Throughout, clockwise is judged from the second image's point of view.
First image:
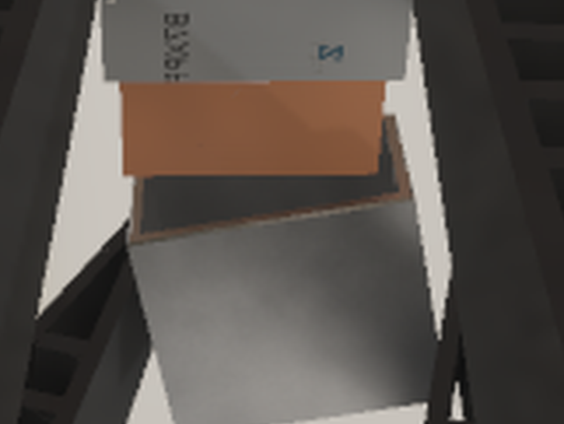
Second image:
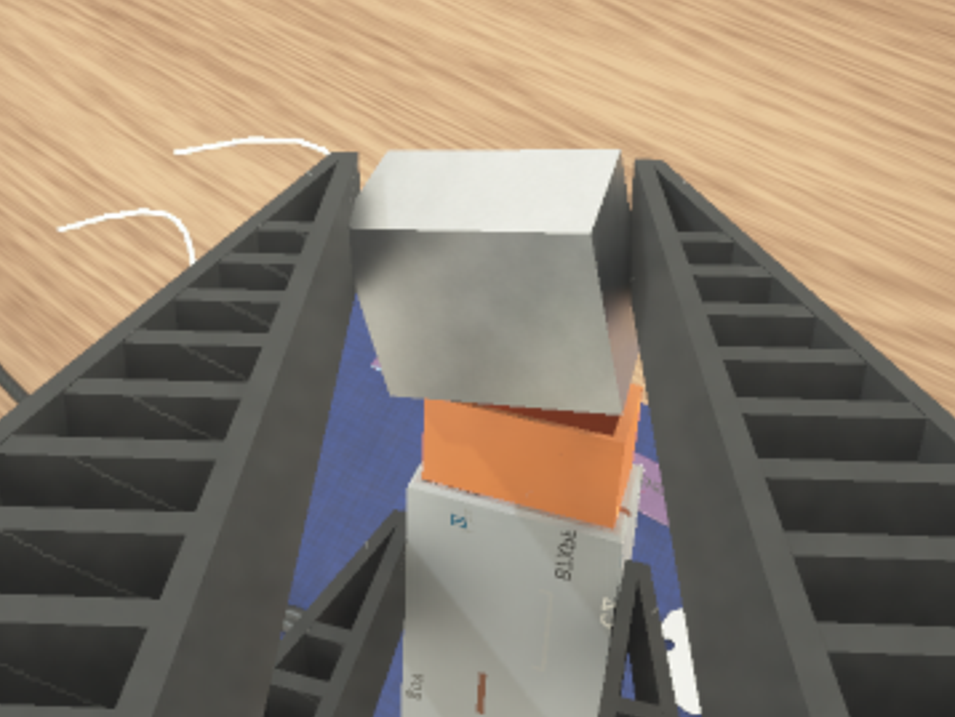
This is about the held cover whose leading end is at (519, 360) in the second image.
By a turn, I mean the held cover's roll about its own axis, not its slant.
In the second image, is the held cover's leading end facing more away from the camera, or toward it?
Away
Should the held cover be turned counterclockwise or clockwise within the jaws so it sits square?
Counterclockwise
